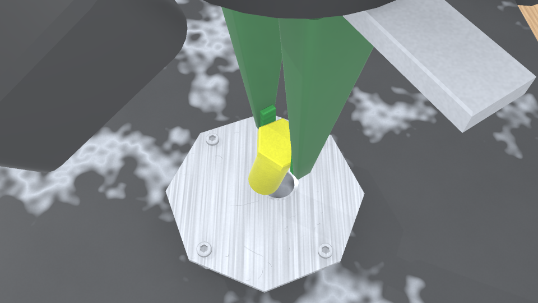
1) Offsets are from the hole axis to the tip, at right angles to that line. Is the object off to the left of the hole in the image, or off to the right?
It's off to the left.
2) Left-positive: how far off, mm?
6.7 mm
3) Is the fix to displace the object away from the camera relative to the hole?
Yes
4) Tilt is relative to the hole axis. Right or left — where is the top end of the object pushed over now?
It is pushed over to the right.
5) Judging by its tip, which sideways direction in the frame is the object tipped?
Left
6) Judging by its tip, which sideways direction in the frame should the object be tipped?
Right
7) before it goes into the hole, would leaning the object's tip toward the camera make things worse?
no
